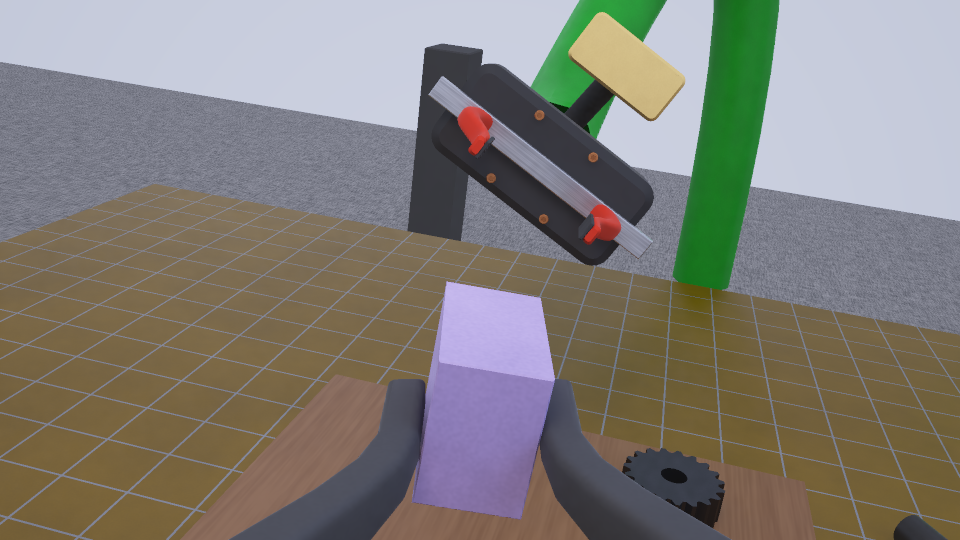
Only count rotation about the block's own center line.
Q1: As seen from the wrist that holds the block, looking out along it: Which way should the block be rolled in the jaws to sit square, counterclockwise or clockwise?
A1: counterclockwise
